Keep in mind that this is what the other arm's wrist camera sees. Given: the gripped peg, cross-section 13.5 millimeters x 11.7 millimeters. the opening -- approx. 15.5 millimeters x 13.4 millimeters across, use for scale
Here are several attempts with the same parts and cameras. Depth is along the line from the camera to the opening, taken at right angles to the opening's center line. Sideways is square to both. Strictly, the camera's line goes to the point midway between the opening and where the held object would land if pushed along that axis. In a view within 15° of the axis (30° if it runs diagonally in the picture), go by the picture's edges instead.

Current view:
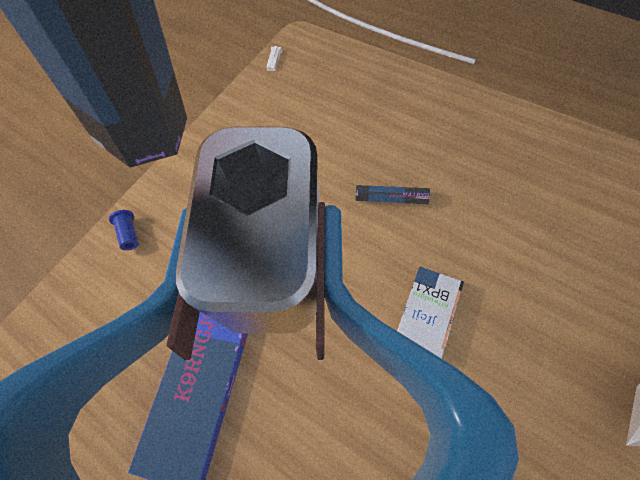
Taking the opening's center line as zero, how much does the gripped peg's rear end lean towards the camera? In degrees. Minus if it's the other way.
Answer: +7
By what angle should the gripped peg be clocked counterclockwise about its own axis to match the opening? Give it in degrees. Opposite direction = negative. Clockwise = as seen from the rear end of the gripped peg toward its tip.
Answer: +4
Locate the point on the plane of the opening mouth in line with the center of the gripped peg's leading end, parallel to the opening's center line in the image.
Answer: (175, 176)

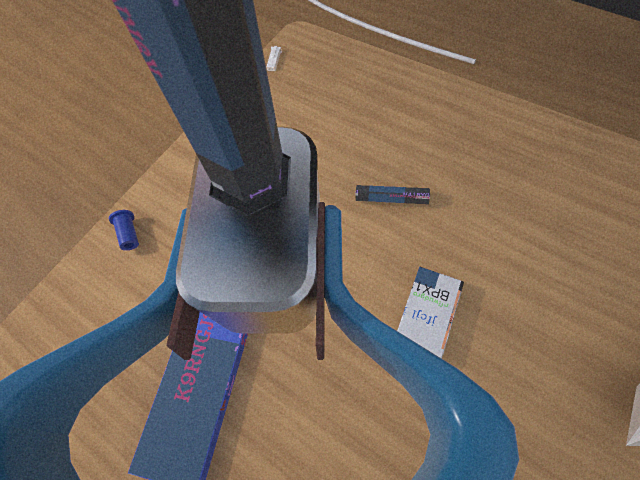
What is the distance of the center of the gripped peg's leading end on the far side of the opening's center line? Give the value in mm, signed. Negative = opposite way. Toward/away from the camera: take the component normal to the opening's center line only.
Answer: 0
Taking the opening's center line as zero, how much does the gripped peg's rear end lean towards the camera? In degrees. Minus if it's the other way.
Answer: 0
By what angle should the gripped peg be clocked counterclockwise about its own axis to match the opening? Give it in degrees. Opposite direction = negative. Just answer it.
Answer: 0
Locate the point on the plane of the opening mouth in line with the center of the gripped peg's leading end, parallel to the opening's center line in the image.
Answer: (250, 175)

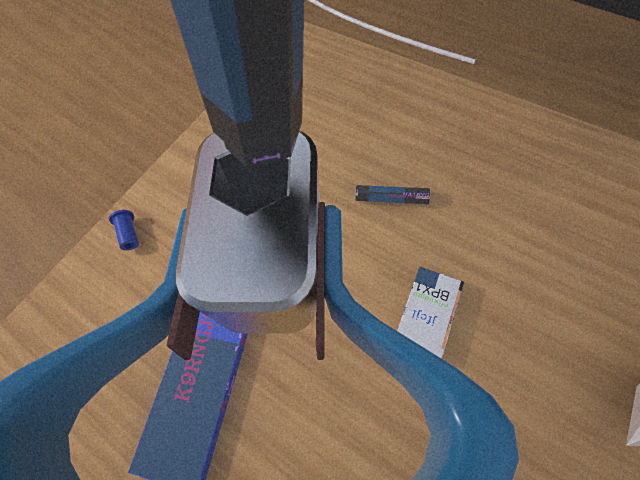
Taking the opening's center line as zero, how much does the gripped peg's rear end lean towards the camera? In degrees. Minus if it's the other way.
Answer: +2
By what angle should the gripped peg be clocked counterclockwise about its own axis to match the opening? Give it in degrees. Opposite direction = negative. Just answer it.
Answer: +13
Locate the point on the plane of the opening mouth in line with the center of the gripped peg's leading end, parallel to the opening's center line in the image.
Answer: (270, 173)

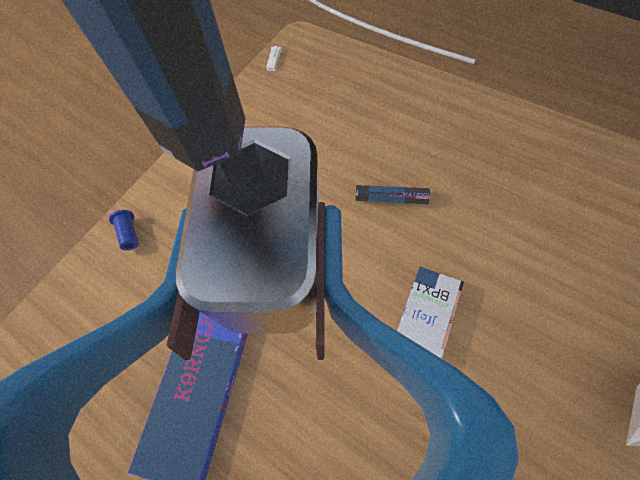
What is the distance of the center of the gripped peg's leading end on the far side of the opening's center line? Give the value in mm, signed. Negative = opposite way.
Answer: +2
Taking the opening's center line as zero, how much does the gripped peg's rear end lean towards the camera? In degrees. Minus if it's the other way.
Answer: 0
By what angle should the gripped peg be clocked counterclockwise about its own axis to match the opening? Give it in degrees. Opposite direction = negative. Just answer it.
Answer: +2
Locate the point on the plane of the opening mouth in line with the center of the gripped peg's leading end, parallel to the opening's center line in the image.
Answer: (224, 174)

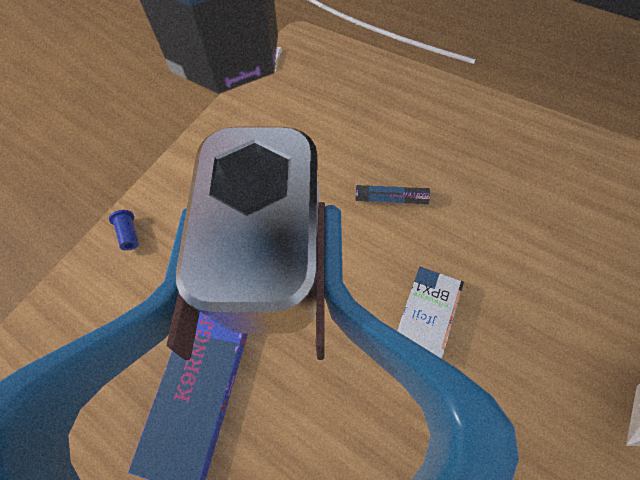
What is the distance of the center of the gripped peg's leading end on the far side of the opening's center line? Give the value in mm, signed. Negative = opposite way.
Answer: -1
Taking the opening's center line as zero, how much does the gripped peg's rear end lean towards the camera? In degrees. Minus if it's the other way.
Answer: -2
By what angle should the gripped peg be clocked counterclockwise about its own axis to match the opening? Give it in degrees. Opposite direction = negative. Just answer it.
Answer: 0
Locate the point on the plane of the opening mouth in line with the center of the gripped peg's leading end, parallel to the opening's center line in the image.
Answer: (263, 176)

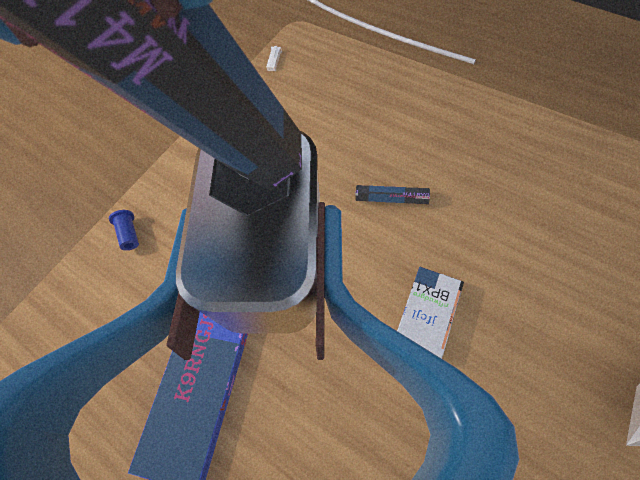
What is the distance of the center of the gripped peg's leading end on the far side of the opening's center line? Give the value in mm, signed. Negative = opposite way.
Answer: +2
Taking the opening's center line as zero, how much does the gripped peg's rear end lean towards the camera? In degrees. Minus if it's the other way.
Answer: +11
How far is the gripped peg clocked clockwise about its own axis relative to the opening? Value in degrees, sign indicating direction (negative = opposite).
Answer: 0
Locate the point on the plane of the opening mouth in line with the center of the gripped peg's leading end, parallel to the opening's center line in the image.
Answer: (272, 161)

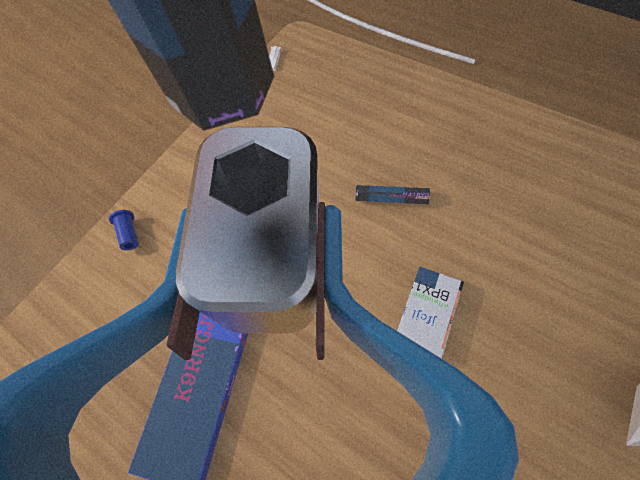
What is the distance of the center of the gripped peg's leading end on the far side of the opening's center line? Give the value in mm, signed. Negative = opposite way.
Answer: -2
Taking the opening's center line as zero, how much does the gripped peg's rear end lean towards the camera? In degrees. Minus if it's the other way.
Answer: -5
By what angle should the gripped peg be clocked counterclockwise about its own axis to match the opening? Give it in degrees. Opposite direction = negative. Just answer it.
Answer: +13
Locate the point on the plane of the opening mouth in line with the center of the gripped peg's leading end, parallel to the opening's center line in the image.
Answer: (255, 183)

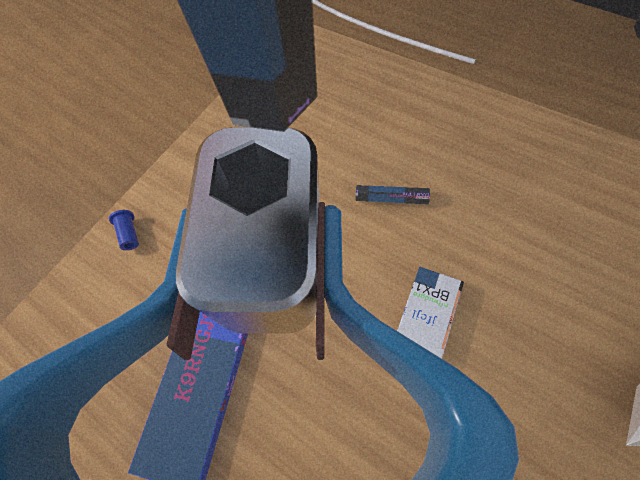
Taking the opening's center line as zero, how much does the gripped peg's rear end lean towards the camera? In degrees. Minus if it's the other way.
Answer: +7
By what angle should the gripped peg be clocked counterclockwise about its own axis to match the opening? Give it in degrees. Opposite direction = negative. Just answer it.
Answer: -21
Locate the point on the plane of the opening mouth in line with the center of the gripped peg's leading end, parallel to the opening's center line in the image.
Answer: (284, 173)
